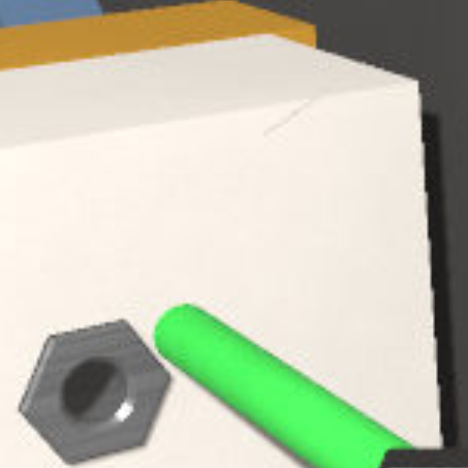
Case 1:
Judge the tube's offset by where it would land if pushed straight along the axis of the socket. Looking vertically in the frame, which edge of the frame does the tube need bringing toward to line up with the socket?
The bottom edge
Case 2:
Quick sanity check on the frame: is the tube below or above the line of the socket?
Above
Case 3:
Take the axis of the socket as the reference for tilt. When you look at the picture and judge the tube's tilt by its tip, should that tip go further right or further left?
The tip should go further left.
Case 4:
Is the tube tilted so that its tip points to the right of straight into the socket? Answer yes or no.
yes
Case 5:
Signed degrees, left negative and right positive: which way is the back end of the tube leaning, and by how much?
-4°
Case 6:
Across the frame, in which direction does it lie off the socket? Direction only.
right
